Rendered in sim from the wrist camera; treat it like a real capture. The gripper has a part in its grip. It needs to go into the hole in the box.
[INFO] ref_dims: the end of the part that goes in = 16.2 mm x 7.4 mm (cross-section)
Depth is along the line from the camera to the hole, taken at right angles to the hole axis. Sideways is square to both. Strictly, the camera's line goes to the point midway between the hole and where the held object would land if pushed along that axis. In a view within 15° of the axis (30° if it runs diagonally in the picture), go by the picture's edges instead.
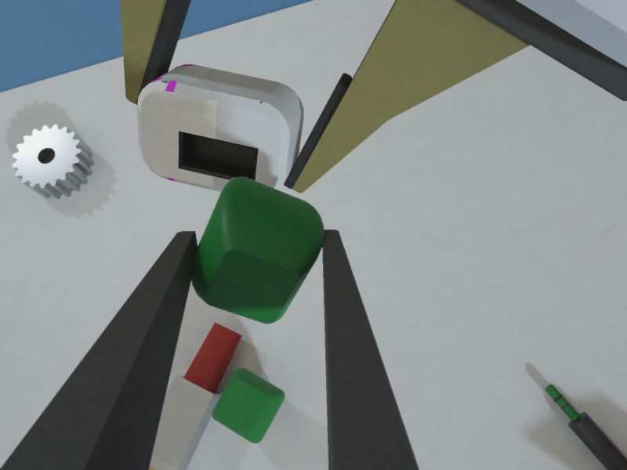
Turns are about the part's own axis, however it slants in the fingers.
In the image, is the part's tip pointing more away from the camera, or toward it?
Away
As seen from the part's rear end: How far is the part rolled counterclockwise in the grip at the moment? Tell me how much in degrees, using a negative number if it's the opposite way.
-26
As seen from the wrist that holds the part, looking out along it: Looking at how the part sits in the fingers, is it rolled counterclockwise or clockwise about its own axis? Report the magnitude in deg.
Clockwise, 26 degrees
